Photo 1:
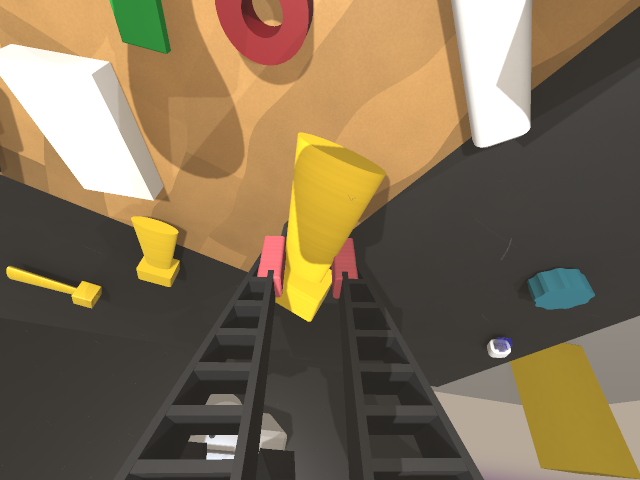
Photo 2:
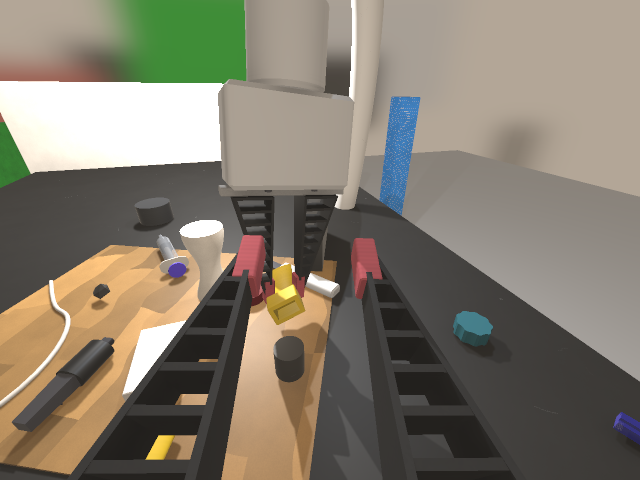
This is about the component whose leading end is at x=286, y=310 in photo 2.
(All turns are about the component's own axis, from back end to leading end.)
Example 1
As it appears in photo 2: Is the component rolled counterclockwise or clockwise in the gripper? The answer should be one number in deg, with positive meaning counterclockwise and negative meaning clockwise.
+27
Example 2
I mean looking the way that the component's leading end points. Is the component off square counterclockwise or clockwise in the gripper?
Clockwise
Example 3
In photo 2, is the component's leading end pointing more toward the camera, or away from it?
Toward
